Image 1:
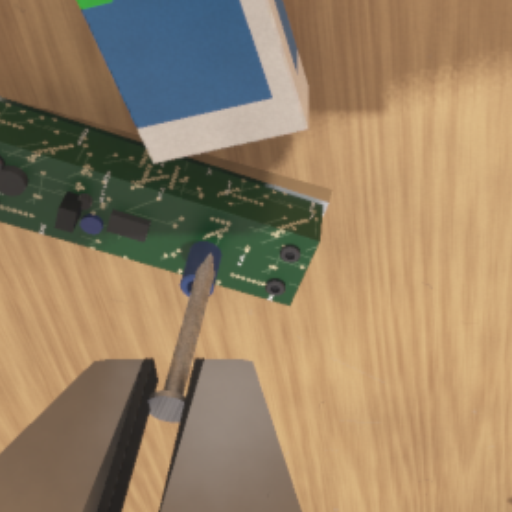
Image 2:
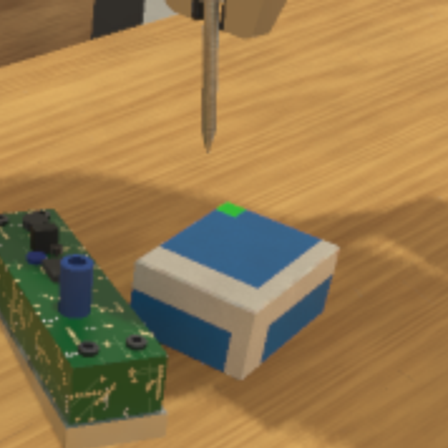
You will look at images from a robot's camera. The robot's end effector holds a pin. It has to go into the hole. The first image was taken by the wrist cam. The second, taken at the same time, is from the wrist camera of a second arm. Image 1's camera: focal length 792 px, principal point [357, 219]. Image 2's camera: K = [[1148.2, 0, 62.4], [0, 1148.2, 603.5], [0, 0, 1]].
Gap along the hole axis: 22 mm
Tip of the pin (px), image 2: [207, 153]
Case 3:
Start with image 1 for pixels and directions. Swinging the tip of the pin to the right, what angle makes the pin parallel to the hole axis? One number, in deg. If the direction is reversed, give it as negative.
-1
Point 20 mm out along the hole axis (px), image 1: [179, 354]
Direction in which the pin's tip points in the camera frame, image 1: [0.06, -0.68, 0.73]
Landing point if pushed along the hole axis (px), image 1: [228, 186]
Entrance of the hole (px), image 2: [77, 261]
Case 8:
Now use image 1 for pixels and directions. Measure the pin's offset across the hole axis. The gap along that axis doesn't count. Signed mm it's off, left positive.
-1 mm
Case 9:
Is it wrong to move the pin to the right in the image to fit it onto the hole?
Yes
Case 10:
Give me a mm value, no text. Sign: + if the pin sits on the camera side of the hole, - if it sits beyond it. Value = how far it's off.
30
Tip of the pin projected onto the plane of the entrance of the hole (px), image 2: [195, 246]
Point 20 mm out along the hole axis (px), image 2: [82, 173]
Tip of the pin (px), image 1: [210, 254]
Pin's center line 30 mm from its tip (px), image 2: [211, 6]
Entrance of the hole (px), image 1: [196, 288]
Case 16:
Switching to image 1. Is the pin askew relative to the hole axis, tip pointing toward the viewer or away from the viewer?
Toward
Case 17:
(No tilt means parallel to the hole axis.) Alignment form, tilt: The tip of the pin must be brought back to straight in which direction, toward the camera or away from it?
The tip must be brought back 7° away from the camera.
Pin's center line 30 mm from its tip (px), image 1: [172, 393]
